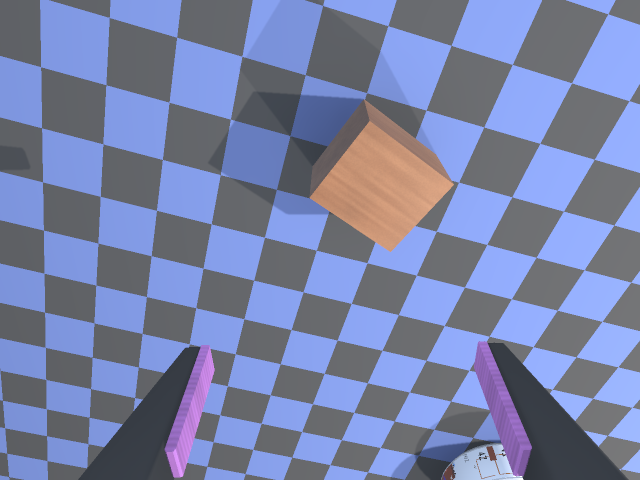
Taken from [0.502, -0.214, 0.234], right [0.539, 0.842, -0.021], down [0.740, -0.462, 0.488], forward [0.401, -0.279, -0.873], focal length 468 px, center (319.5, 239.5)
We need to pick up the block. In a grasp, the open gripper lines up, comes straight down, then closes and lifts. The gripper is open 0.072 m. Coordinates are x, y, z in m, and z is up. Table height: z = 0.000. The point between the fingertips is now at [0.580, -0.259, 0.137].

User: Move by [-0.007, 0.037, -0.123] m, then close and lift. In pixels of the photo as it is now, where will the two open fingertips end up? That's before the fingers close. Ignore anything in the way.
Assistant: [320, 135] and [472, 130]

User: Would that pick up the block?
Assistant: No.

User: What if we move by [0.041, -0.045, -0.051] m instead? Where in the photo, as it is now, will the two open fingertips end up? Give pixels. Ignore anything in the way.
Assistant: [217, 374] and [384, 372]

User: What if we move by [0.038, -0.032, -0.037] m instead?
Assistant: [229, 383] and [411, 381]

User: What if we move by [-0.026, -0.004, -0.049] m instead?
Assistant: [189, 214] and [395, 209]

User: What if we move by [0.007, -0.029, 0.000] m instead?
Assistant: [154, 410] and [395, 408]

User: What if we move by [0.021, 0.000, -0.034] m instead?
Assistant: [271, 327] and [473, 324]

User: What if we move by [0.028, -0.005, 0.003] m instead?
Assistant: [258, 430] and [502, 428]

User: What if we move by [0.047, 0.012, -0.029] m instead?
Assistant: [335, 370] and [536, 367]
